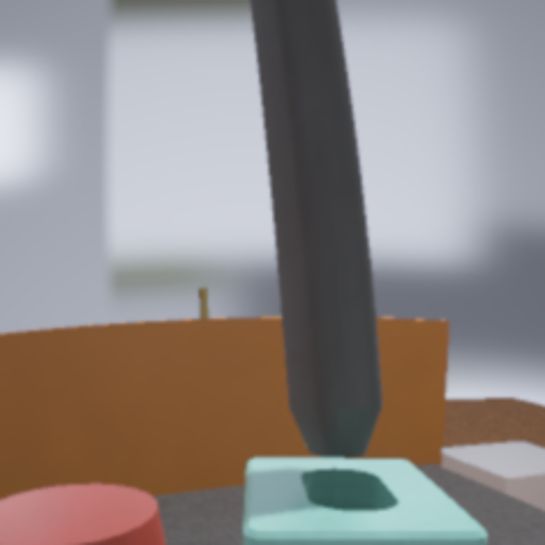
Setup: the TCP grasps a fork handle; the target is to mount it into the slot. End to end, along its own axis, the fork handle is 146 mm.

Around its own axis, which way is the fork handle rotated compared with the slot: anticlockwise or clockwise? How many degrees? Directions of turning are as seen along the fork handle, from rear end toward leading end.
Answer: 11° anticlockwise
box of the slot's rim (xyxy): [300, 468, 398, 511]
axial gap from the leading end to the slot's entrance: 2.4 mm
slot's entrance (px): (346, 487)
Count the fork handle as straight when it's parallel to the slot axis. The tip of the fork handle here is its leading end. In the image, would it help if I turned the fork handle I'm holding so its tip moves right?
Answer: No
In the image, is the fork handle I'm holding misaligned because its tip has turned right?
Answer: Yes
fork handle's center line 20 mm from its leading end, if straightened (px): (339, 215)
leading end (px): (336, 453)
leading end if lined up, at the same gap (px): (347, 459)
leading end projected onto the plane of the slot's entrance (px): (335, 480)
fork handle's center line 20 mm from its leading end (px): (316, 220)
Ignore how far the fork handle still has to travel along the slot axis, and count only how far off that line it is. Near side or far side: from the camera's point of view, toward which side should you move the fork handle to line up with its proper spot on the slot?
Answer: Near side
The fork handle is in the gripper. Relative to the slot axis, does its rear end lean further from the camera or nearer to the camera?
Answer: further
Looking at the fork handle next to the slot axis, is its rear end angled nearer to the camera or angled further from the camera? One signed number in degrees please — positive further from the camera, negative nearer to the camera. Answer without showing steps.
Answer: 4
